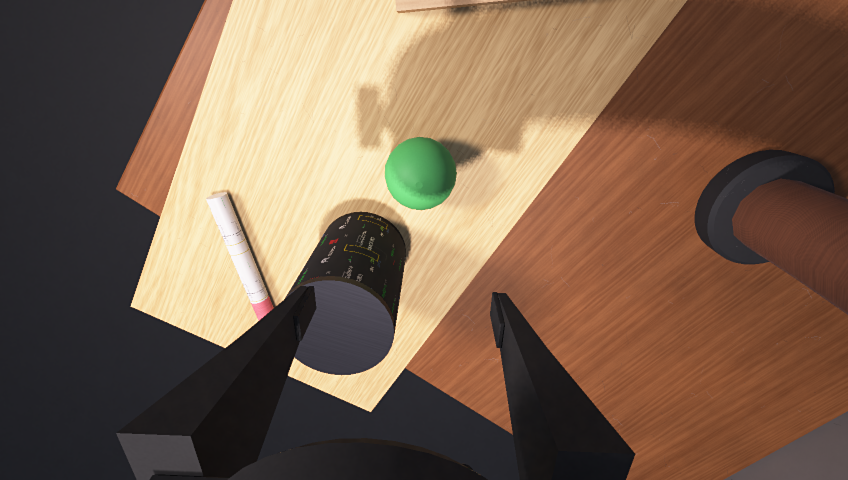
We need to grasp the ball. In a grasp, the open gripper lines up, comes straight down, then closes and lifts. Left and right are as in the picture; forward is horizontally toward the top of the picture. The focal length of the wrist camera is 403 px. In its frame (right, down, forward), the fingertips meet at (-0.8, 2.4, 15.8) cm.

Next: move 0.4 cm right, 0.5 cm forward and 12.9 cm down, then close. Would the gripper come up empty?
Yes

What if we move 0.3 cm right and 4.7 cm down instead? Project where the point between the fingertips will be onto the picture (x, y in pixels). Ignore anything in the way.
(415, 246)

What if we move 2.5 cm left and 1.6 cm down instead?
(349, 277)

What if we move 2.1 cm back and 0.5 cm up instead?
(403, 349)

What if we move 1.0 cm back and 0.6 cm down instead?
(404, 310)

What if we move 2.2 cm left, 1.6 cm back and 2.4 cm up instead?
(337, 374)

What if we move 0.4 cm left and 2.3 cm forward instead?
(391, 247)

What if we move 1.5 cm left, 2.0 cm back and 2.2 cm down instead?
(375, 308)

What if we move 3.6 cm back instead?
(404, 370)
